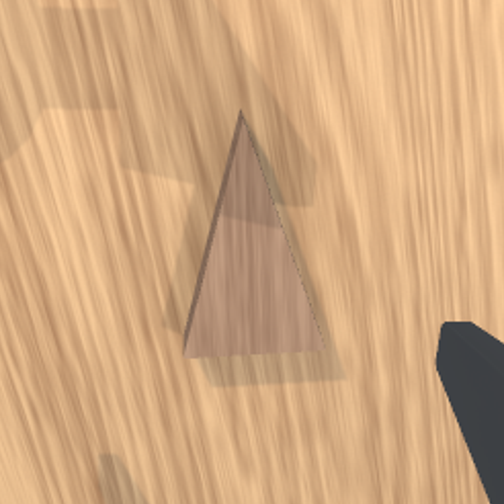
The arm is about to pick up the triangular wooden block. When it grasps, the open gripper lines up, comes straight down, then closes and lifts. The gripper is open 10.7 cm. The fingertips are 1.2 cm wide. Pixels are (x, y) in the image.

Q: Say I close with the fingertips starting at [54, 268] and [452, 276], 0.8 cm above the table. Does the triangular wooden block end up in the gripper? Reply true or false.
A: true
